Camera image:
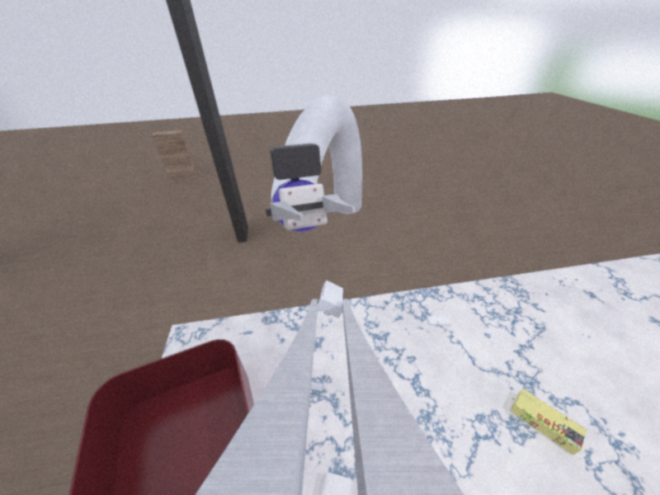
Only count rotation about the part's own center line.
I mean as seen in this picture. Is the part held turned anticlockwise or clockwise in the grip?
Clockwise
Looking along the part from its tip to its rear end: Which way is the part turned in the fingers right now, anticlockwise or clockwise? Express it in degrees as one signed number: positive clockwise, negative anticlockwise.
-26
